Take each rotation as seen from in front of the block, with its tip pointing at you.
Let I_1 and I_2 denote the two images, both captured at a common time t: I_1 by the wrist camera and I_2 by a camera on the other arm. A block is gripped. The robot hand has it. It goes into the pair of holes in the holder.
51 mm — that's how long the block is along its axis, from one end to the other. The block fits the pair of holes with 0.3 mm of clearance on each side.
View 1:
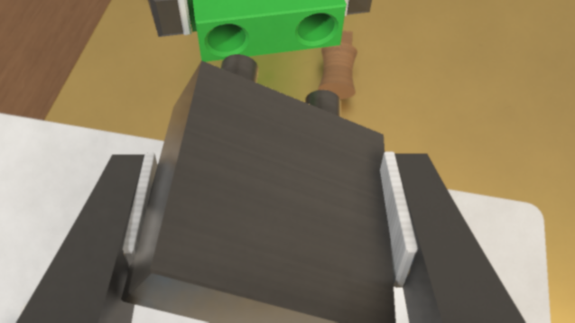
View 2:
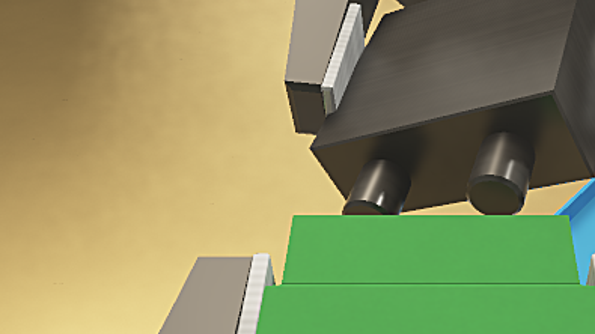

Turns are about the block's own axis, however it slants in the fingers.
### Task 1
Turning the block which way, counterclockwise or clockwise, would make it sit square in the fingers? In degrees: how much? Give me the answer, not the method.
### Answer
Clockwise, 27°
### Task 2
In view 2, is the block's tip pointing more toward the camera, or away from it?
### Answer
Toward
